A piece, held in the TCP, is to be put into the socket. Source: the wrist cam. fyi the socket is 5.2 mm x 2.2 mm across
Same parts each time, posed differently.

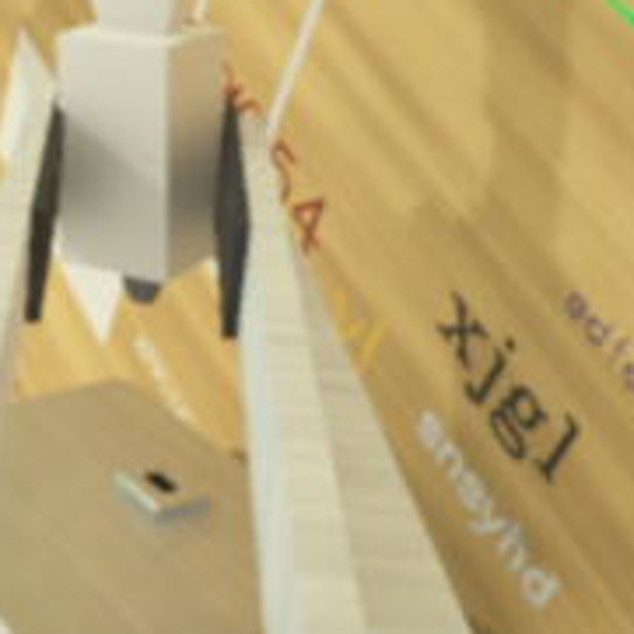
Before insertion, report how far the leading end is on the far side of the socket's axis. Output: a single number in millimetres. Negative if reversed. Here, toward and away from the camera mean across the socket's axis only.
-2.1
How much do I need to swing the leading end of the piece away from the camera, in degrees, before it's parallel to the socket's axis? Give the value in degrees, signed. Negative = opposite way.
+0.7
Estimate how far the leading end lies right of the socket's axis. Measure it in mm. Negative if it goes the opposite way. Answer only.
-1.4
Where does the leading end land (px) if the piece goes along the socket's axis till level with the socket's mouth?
(148, 492)
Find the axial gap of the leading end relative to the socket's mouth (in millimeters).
21.7 mm

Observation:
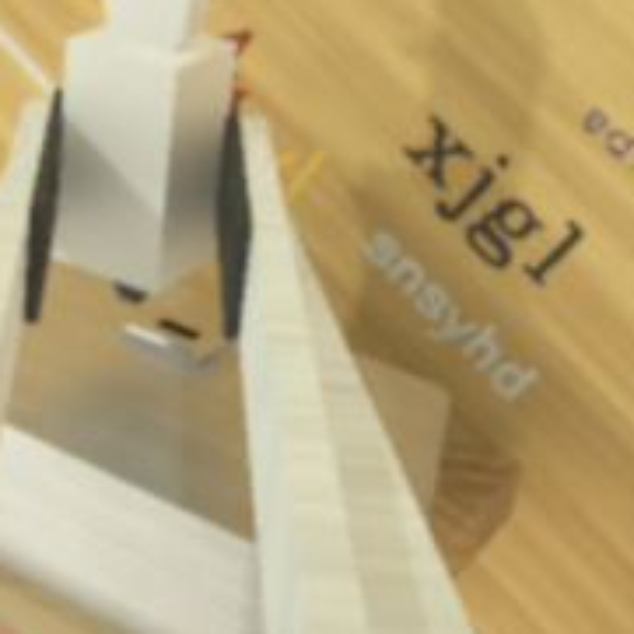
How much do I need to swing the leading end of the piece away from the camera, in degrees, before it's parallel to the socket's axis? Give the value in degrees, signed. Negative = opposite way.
0.0
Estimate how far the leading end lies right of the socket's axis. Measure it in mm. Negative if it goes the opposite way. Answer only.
-5.3
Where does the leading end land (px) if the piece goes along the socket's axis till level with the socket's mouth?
(128, 324)
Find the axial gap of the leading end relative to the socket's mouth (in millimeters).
2.9 mm

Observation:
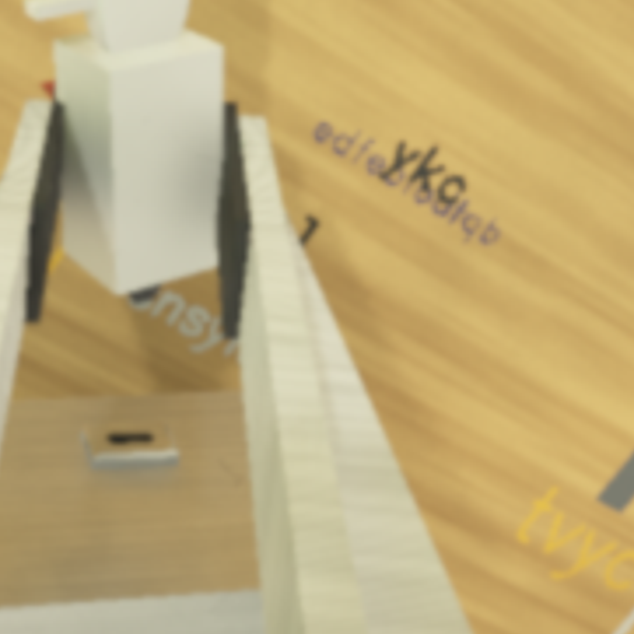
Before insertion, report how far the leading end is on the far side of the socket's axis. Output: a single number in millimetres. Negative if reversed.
-0.1
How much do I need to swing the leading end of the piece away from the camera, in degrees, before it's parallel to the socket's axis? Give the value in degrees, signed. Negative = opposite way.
-1.6
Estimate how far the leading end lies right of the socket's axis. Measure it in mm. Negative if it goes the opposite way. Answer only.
+0.1
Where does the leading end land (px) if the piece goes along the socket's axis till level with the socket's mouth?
(131, 438)
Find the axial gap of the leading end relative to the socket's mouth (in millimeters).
16.9 mm

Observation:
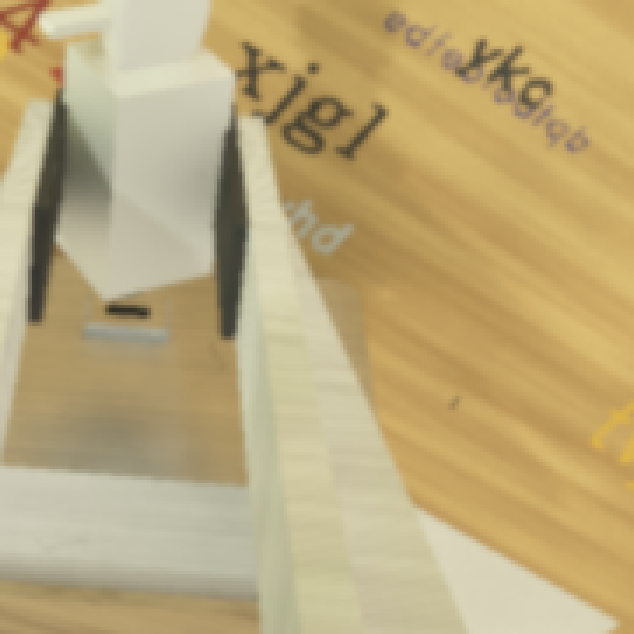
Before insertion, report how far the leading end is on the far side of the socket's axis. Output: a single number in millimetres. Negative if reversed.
-6.1
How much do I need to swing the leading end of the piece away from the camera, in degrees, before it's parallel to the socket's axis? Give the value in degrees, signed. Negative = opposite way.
0.0
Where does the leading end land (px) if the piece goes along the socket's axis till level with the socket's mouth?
(125, 345)
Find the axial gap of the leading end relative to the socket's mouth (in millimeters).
6.9 mm

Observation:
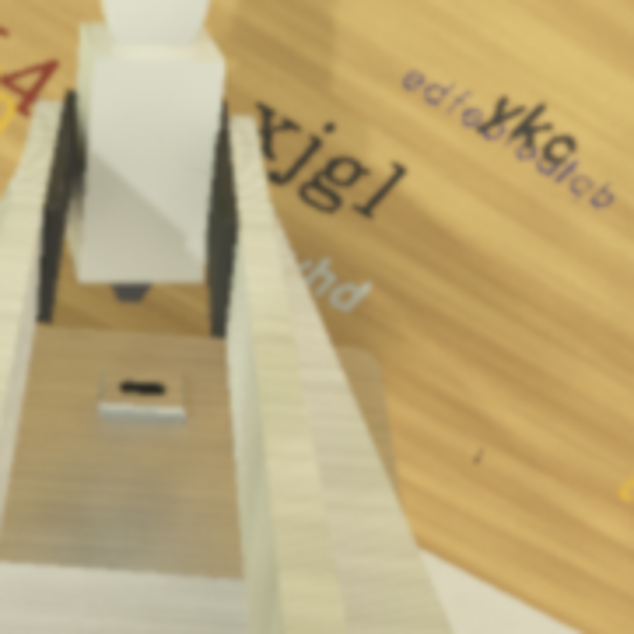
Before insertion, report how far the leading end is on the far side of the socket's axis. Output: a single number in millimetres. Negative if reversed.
-0.8
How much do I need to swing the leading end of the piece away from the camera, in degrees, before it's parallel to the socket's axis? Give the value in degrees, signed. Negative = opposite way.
+10.9
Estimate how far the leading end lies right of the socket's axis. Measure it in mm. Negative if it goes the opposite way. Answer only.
-2.1
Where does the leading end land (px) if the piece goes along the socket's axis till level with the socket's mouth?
(123, 391)
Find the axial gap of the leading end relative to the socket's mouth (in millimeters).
12.6 mm

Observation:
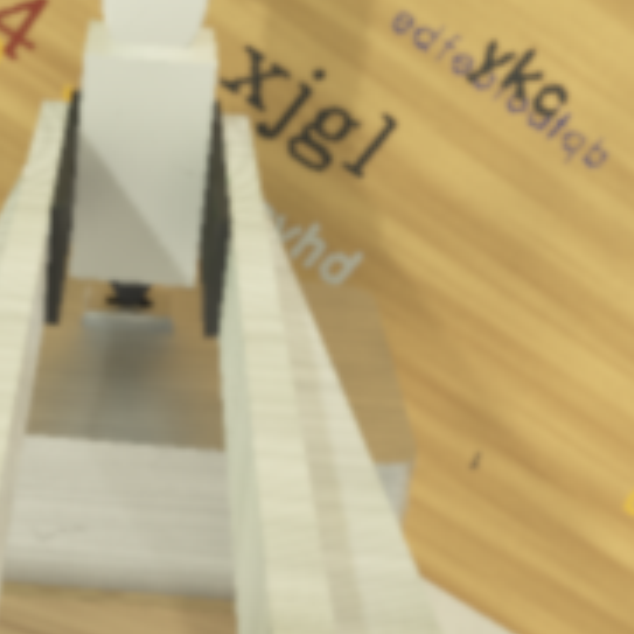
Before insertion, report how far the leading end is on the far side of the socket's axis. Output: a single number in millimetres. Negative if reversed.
0.0
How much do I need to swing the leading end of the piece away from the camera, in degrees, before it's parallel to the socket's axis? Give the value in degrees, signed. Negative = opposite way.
0.0
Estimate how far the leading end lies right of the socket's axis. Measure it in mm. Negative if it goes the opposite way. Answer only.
0.0
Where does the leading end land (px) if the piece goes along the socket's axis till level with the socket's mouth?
(129, 301)
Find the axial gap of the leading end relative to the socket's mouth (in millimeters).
0.1 mm

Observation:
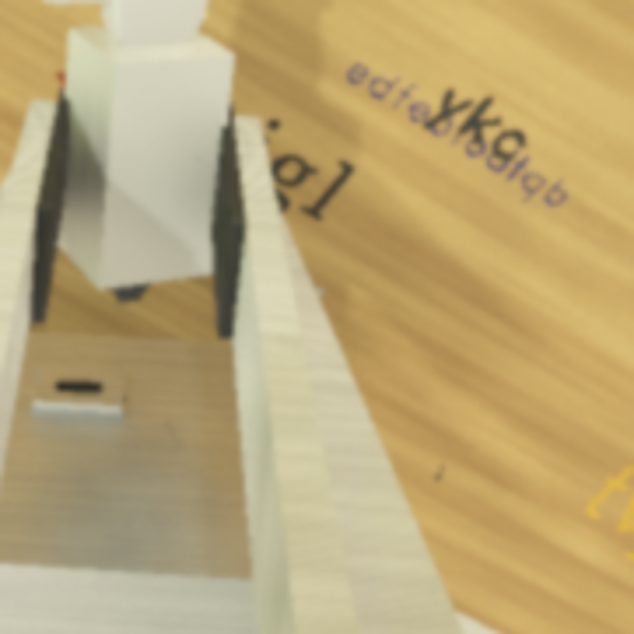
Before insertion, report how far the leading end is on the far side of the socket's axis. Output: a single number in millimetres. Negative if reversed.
+3.1
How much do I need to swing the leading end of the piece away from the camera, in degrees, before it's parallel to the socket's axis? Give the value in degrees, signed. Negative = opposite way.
+7.8
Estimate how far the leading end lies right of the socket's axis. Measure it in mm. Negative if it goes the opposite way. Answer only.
+4.8
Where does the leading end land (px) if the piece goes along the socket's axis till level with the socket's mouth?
(124, 371)
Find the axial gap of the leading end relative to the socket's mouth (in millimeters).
9.3 mm

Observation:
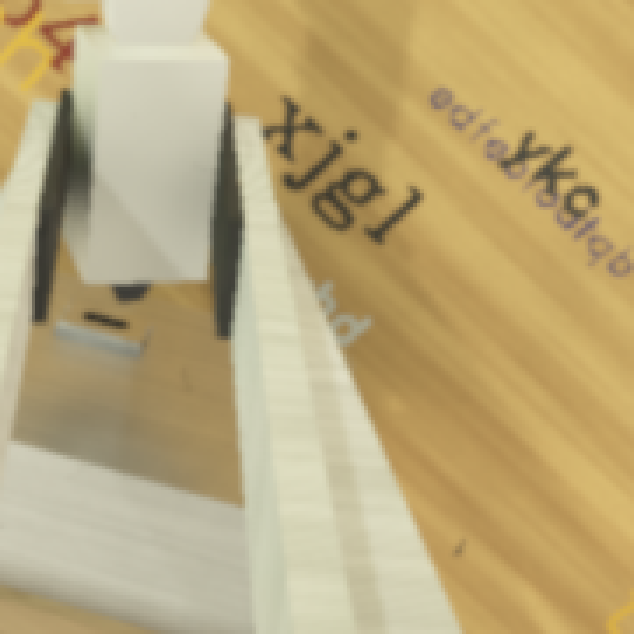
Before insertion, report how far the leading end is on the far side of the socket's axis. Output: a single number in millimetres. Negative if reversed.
-2.9
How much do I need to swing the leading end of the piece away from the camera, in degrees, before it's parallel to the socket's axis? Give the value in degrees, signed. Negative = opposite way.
-0.1
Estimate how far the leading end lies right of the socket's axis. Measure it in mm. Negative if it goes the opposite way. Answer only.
+2.0
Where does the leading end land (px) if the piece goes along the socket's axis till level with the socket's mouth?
(121, 337)
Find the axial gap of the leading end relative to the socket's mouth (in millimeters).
4.5 mm
